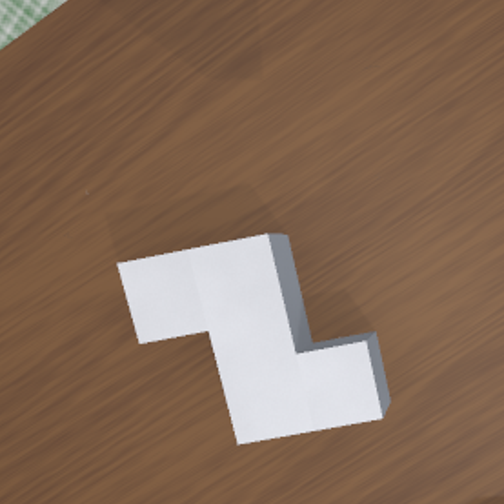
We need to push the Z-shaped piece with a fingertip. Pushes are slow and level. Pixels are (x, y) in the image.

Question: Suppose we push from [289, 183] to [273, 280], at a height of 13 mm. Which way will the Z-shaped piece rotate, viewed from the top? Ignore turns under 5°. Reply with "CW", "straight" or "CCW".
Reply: straight
